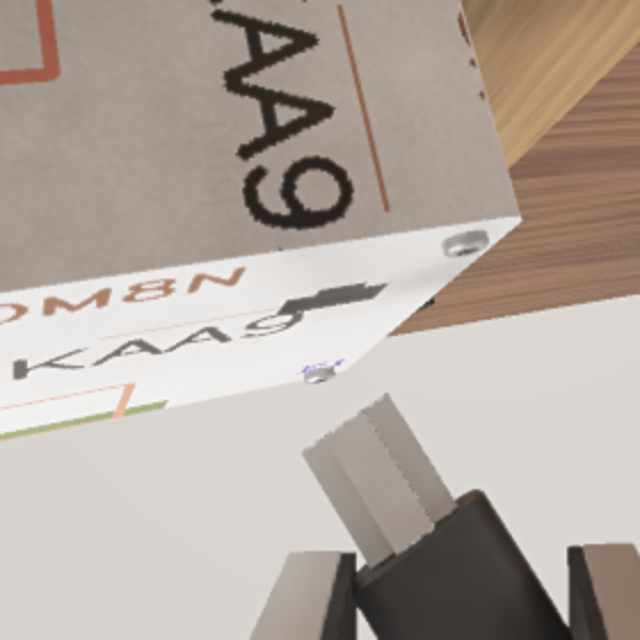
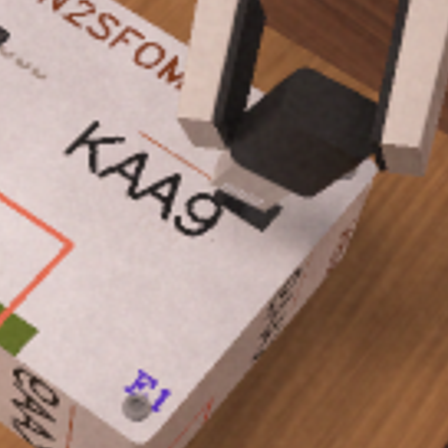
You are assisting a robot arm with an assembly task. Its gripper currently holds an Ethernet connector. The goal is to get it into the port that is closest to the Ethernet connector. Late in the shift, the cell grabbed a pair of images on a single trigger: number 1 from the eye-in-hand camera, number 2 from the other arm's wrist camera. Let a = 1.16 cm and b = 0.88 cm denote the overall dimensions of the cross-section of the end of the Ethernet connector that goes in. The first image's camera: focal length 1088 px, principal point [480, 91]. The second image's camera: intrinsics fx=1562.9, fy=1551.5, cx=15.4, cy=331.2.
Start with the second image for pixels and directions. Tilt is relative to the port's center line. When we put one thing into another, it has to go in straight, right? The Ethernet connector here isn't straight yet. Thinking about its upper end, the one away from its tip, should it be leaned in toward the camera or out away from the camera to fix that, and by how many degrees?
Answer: Out away from the camera, 9 degrees.

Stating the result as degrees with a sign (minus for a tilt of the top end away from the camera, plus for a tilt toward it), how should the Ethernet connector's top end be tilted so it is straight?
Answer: -9°

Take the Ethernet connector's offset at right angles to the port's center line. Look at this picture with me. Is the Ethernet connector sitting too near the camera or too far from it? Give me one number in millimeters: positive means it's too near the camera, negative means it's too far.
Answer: +5 mm

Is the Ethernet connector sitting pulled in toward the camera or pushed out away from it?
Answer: Pulled in toward the camera, 5 mm.

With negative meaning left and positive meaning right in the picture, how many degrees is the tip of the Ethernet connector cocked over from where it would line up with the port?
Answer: -19°

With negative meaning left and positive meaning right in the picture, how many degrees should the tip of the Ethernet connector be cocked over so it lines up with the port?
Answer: 19°

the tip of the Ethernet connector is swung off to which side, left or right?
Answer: left

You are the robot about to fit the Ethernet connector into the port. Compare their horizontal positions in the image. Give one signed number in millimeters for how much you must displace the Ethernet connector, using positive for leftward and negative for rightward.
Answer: -2 mm

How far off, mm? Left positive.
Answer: 2 mm

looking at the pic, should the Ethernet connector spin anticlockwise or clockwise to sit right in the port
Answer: clockwise
